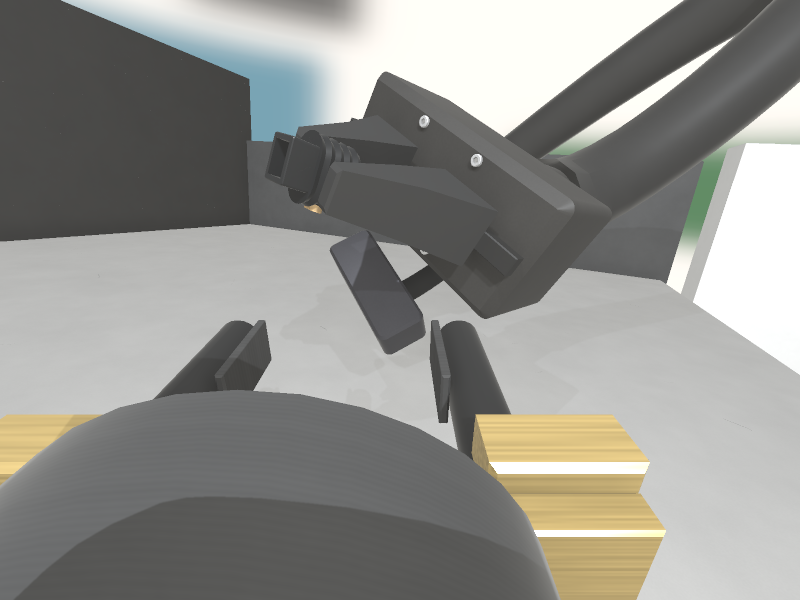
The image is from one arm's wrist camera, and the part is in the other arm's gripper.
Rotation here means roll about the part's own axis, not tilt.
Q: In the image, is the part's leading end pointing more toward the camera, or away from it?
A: toward
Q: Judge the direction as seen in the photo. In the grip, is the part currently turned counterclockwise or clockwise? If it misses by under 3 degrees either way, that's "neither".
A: counterclockwise
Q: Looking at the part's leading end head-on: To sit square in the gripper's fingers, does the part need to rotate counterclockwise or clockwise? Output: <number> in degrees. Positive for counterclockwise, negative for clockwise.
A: -18
